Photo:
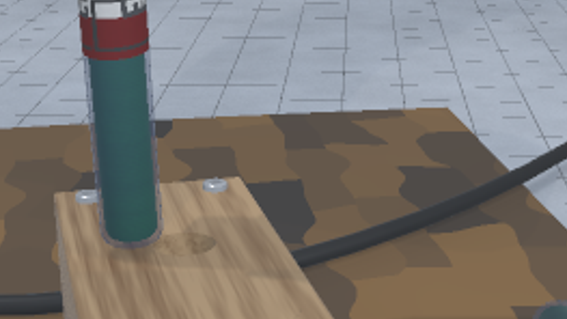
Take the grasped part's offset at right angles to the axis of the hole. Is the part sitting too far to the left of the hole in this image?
Yes
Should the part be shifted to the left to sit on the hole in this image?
No
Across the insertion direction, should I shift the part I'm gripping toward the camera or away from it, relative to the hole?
I should shift it away from the camera.
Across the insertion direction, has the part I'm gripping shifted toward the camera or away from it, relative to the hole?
It has shifted toward the camera.
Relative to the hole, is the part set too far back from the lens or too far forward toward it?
Too far forward toward the lens, 2.5 mm.
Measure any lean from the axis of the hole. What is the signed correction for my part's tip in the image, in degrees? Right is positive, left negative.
-2°
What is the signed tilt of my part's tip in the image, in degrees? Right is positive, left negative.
2°
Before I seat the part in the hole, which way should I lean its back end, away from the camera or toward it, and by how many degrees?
Away from the camera, by 6 degrees.
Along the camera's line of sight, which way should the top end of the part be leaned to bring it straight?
Away from the camera
